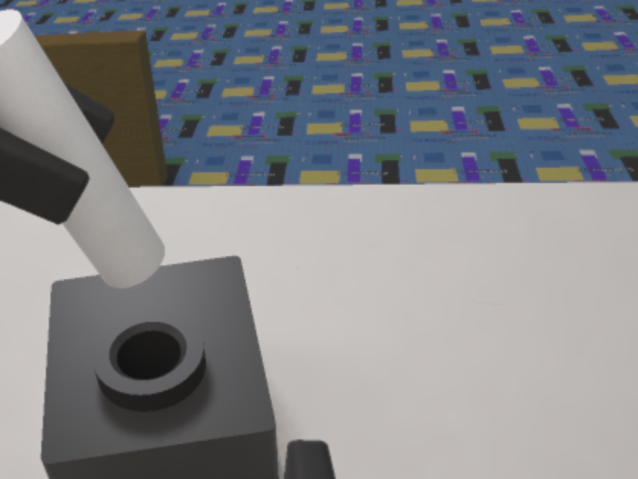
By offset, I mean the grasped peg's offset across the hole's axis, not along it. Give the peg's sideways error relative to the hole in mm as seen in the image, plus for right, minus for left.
+1.1 mm

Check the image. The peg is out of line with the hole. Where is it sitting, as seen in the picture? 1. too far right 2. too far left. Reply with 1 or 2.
1

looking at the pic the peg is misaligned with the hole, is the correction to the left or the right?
to the left

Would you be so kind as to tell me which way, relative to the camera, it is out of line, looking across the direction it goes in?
Away from the camera

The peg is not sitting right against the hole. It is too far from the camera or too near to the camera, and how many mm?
Too far from the camera, by 1.0 mm.

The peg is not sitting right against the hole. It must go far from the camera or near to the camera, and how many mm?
Near to the camera, by 1.0 mm.

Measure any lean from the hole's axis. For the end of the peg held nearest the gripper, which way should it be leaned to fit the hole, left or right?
right
